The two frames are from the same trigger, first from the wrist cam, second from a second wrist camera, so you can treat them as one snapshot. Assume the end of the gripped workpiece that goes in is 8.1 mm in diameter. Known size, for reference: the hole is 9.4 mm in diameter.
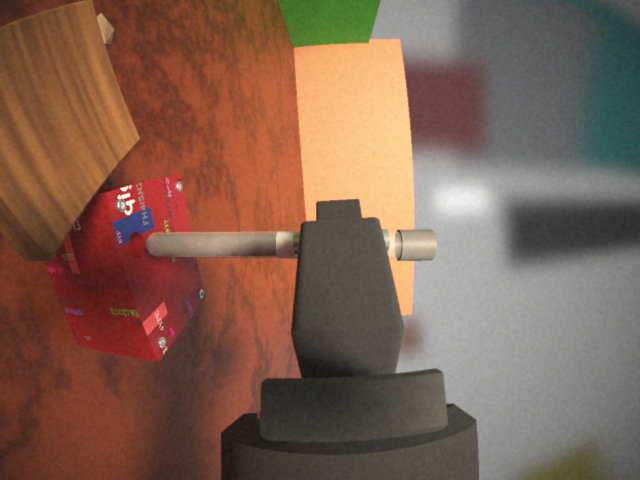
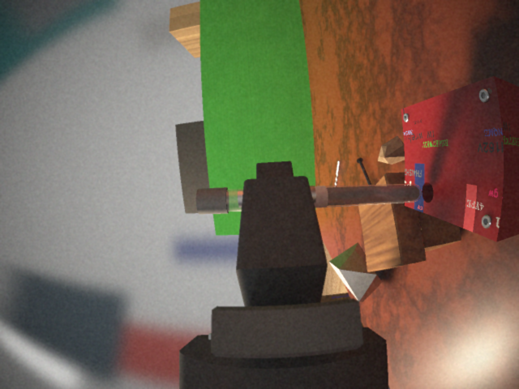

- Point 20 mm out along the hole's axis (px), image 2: (392, 195)
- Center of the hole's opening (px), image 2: (427, 192)
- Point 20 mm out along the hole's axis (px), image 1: (182, 242)
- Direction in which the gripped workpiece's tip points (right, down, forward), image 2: [1.00, -0.04, 0.02]
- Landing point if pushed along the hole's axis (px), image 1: (137, 244)
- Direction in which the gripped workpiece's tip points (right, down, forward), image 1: [-1.00, 0.00, 0.01]
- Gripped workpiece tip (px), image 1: (147, 244)
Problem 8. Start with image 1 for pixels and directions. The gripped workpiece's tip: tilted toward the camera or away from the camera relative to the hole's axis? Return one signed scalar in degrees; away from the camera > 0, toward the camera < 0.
-3
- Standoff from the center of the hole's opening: 4.9 mm
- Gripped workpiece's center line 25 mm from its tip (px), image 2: (373, 194)
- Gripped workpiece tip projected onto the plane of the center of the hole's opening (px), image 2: (427, 192)
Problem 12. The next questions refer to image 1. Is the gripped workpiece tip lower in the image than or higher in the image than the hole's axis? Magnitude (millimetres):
0.1 mm higher
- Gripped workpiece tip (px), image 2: (419, 192)
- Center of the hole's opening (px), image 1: (136, 245)
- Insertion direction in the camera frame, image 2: [1.00, -0.06, -0.06]
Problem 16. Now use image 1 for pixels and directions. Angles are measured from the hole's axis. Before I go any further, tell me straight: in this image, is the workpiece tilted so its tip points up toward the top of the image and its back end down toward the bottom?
Yes
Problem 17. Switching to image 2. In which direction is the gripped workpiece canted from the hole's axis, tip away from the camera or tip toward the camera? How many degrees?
4° away
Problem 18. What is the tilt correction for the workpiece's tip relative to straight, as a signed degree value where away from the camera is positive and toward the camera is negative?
-4°
